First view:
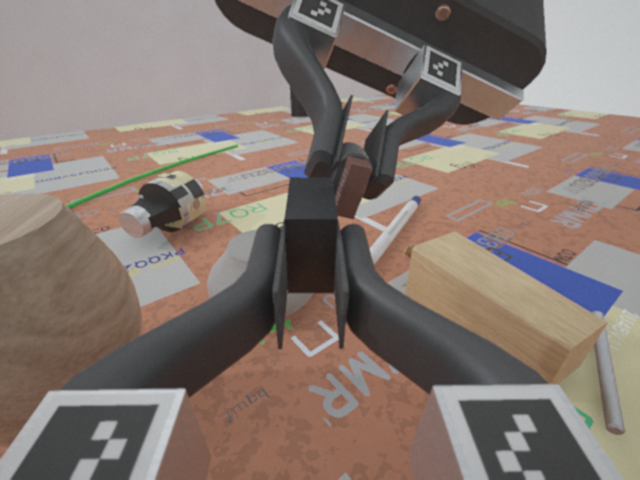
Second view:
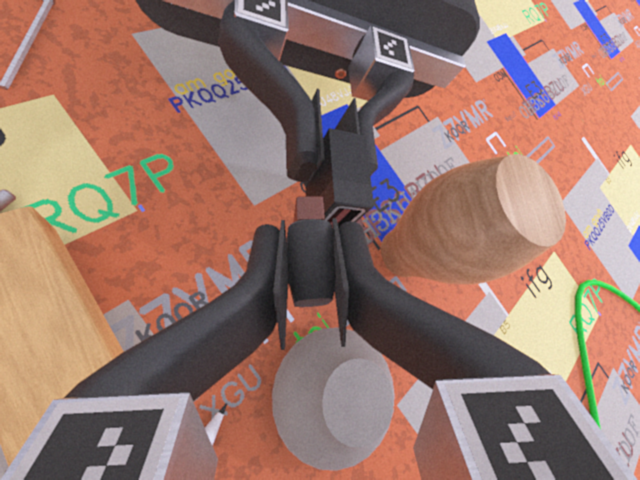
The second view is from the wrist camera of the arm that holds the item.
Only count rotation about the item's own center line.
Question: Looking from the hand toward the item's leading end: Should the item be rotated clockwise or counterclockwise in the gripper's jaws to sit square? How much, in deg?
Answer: 6° counterclockwise
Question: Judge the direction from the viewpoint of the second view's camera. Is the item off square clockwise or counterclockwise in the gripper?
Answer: Clockwise
